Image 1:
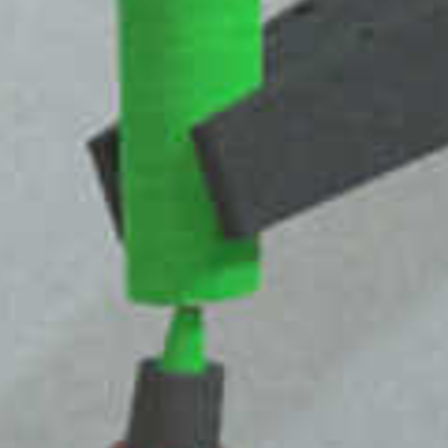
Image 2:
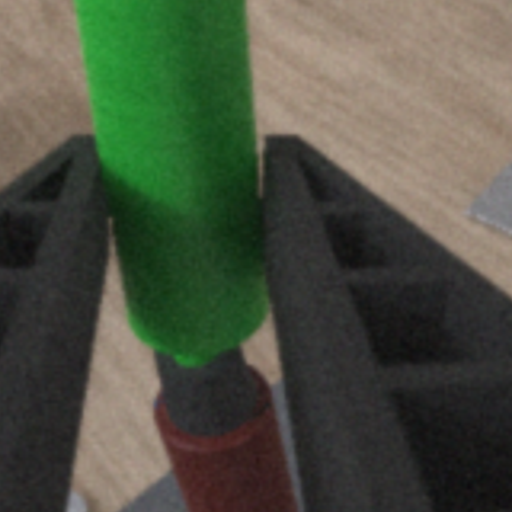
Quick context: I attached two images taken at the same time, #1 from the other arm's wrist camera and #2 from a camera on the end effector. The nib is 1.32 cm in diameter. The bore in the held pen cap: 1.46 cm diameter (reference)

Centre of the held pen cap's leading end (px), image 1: x=193, y=292
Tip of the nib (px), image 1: x=189, y=308
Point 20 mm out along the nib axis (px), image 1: x=207, y=158
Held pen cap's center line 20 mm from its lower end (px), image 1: x=190, y=143
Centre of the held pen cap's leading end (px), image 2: x=198, y=309
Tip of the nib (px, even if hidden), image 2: x=185, y=309
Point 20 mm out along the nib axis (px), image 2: x=153, y=197
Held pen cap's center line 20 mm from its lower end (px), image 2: x=182, y=182
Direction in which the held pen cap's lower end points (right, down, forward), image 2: [0.10, 0.91, 0.41]
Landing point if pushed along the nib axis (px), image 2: x=200, y=317
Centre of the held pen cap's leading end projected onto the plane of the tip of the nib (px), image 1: x=191, y=304
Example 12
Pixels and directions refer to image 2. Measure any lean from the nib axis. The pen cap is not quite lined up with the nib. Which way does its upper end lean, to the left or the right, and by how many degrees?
To the right, 6°
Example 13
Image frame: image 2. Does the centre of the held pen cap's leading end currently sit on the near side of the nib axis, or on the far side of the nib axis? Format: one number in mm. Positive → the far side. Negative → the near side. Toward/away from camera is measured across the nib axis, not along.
-2.3
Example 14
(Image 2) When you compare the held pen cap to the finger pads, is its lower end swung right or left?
Right
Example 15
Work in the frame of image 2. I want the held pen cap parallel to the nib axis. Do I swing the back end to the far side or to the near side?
Near side
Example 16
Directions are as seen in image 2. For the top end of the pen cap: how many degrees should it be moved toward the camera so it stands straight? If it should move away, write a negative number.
+5°
